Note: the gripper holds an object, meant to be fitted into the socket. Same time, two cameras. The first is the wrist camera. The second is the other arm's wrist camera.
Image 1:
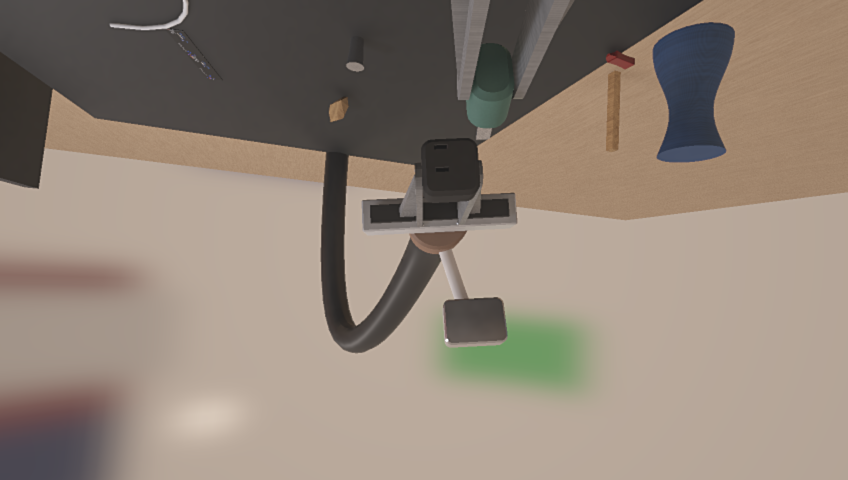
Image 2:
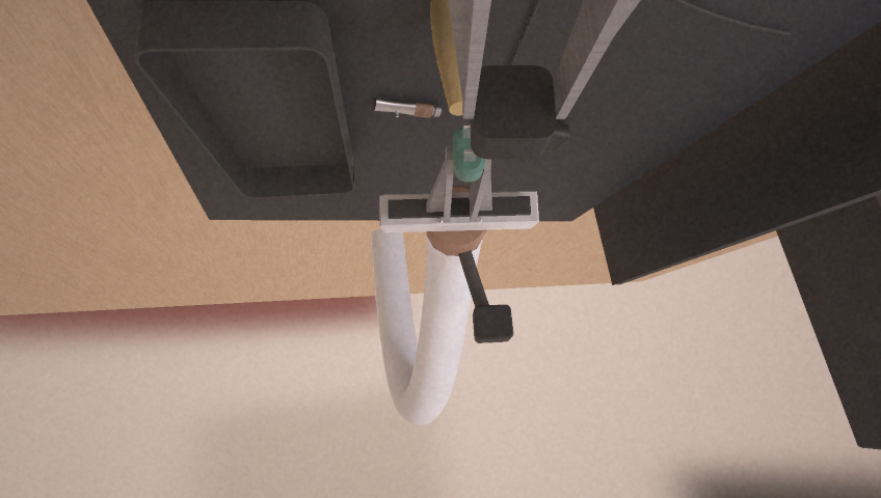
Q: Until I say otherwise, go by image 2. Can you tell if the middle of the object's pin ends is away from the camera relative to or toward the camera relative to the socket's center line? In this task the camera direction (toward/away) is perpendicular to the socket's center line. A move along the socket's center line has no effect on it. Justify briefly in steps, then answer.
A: Image 2: tip at [470, 138], socket at [516, 118]
Image 1: tip at [481, 126], socket at [441, 157]
Let g be the gap along the axis, d the offset away from image 2's camera, and s the offset to the right in image 2
s ≈ -19.0 mm
In image 2 it looks 15.0 mm out along the axis: 0.56 g - 0.83 d - 0.07 s = 15.0
In image 1 it looks 17.1 mm out along the axis: 0.32 g + 0.86 d - 0.4 s = 17.1
Solving: g = 26.3 mm, d = 1.3 mm
Answer: Away
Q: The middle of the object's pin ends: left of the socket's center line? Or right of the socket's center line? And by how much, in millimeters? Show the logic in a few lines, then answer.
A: Tip at [470, 138], socket at [516, 118]
Gap along the axis ≈ 26.4 mm
Pushed straight in, it lands at [474, 107]
Its miss has a component of 43.9 px left
Scale that way ≈ 2.31 px/mm
Offset = 43.9 / 2.31 = 19.0 mm
Answer: Left, 19.0 mm
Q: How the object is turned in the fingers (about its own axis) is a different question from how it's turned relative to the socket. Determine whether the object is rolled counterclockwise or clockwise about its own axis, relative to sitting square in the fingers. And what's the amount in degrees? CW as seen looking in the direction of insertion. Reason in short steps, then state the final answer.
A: Across its tip, its midline runs from [463, 138] to [476, 138]
Square in the fingers, that would run from [463, 138] to [476, 138]
So it's rolled about 0°
Answer: 0 degrees
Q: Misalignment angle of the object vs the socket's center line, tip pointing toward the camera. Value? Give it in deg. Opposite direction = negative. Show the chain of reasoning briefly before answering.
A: Tip at [470, 138]
30 mm back along its center line: [468, 155]
If it were straight, that would be at [466, 165]
The difference has a component of 10.1 px away from the camera
At about 1.6 px/mm, that's 10.1 / 1.6 = 6.3 mm
Its tail end leans asin(6.3 / 30) = 12° that way, so its tip points toward the camera
Answer: 12
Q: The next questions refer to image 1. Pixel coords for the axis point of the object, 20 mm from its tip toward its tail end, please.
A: [486, 99]
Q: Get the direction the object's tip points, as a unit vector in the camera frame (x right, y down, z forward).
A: [0.04, 0.31, 0.95]
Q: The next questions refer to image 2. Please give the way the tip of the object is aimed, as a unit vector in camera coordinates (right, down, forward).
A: [-0.04, -0.05, -1.00]
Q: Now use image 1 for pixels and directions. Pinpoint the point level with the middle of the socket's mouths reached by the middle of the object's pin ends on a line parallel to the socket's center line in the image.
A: [474, 146]
